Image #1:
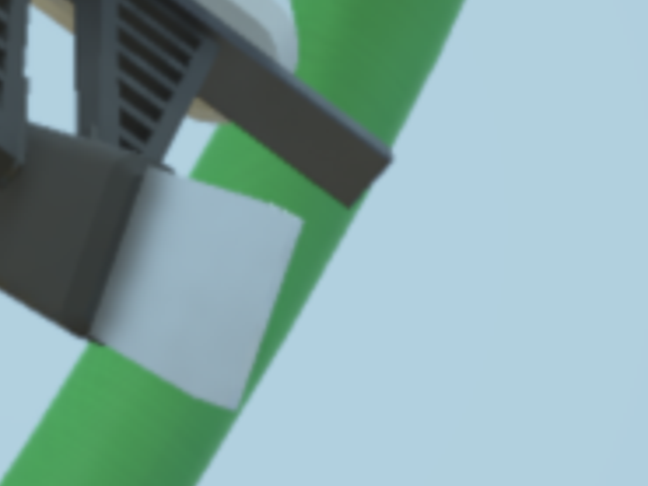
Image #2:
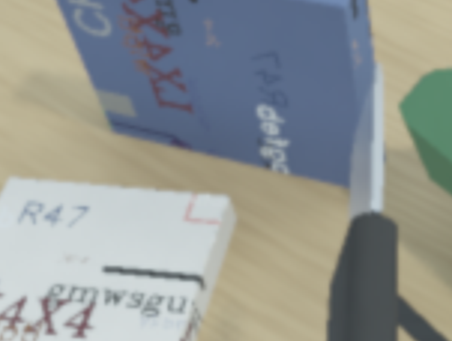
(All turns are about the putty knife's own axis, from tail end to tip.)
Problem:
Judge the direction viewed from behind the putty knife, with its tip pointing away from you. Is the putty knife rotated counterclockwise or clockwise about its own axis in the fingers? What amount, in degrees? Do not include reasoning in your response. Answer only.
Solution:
16.1° clockwise
